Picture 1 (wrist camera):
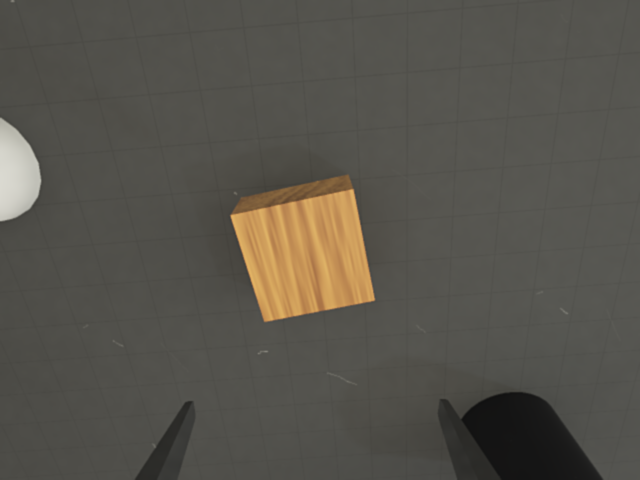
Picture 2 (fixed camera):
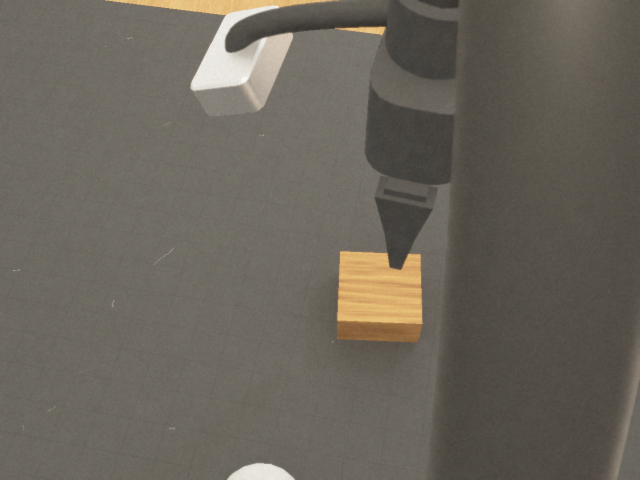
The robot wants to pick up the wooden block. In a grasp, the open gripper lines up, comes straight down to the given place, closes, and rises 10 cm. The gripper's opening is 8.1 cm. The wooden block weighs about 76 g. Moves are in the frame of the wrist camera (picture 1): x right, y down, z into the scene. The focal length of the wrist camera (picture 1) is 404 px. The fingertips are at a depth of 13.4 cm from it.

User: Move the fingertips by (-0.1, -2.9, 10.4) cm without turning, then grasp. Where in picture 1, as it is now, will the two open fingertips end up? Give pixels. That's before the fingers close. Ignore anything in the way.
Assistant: (247, 285) and (384, 284)

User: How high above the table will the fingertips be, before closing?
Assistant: 1.3 cm

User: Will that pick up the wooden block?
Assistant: Yes
